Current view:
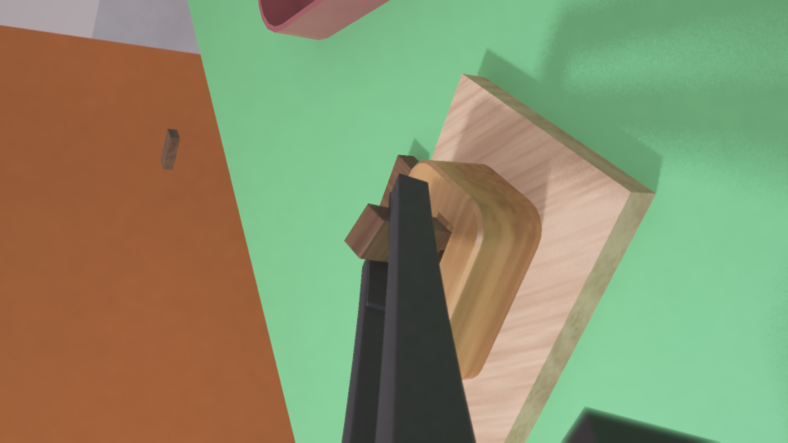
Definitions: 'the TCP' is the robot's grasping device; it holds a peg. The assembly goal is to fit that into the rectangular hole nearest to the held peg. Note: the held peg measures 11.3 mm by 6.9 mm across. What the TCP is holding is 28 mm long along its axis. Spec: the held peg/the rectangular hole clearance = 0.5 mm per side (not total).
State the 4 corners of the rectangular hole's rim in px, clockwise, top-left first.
x=438, y=211, x=453, y=227, x=438, y=266, x=424, y=250

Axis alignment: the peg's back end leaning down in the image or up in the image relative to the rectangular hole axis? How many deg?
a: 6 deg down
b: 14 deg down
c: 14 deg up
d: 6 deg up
d

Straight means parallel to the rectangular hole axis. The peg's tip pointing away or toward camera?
away

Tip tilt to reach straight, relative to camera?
18° toward the camera.

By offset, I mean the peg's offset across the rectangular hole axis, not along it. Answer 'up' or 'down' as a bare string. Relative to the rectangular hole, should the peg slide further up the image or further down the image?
up

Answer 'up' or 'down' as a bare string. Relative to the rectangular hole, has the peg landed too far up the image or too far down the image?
down

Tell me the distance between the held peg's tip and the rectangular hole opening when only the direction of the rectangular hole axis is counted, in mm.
2 mm

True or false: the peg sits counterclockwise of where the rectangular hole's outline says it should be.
False.

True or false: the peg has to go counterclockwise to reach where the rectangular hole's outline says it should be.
True.

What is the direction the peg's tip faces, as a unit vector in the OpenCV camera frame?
[0.63, 0.12, 0.77]

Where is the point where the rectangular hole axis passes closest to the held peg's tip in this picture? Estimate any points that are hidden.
x=432, y=239

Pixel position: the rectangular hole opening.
x=438, y=239

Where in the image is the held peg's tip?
x=432, y=242

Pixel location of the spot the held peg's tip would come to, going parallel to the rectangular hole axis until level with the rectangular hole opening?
x=439, y=242

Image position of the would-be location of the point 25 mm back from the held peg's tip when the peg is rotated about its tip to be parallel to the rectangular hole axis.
x=350, y=242
